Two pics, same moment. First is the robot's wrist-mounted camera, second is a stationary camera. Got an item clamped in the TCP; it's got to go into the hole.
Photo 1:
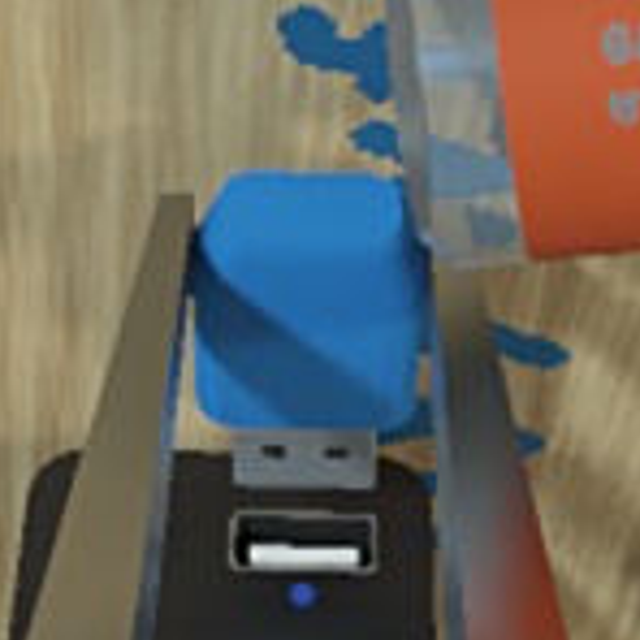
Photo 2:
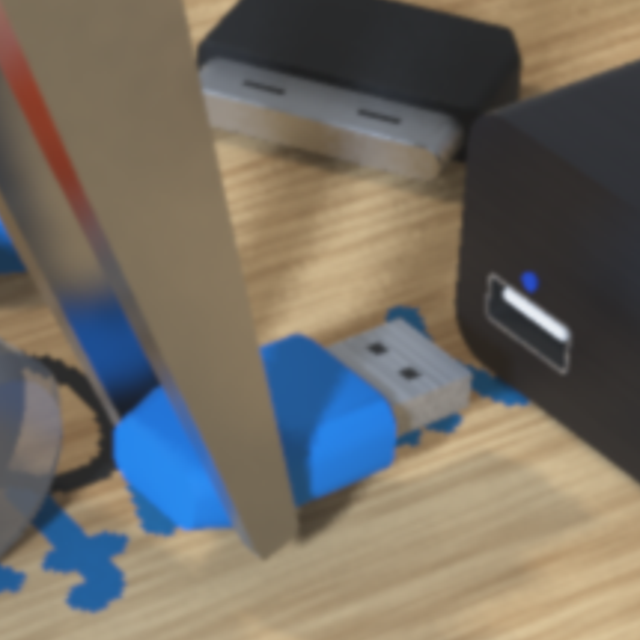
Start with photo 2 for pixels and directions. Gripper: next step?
It's lined up and straight, so push it straight in.
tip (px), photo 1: (304, 465)
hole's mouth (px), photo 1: (303, 541)
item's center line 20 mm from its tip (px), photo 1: (307, 330)
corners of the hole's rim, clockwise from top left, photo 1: (235, 514), (373, 517), (373, 569), (233, 565)
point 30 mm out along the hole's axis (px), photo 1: (308, 350)
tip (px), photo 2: (434, 361)
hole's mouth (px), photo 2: (527, 323)
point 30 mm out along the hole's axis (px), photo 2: (302, 414)
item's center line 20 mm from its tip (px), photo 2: (281, 424)
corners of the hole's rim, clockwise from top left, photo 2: (491, 275), (569, 331), (564, 372), (487, 315)
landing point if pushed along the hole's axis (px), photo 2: (528, 323)
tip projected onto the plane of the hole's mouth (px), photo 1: (302, 541)
